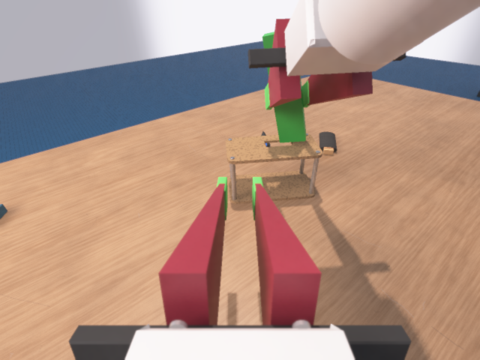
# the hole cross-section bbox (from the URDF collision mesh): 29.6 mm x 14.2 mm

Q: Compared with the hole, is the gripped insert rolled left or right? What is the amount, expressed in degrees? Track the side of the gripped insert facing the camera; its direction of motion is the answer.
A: left, 20°
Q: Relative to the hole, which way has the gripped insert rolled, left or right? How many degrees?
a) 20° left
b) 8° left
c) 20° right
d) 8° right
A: a
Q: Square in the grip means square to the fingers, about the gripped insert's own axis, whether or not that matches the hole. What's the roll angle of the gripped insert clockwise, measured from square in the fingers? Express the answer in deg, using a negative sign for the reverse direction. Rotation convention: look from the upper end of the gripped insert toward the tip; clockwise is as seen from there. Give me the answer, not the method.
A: +20
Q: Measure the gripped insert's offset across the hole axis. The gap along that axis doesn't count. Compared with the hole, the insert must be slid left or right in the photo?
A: Left
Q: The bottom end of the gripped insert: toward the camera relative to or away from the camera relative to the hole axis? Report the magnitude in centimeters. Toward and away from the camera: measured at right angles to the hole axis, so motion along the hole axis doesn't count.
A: Hard to tell from this view: somewhere between 0.50 cm toward and 0.60 cm away. A closer look or another angle would help.
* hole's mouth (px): (278, 142)
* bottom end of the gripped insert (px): (293, 139)
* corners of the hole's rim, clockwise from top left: (264, 140), (290, 138), (293, 144), (266, 146)
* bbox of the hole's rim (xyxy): [264, 138, 293, 146]
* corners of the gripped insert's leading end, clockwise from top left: (281, 137), (306, 135), (305, 141), (279, 143)
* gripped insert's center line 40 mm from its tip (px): (288, 104)
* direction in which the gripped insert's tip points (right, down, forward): [0.23, 0.78, 0.58]
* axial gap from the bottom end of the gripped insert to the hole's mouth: 0.33 cm
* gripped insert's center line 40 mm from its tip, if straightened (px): (296, 103)
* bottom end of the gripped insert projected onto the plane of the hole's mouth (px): (292, 141)
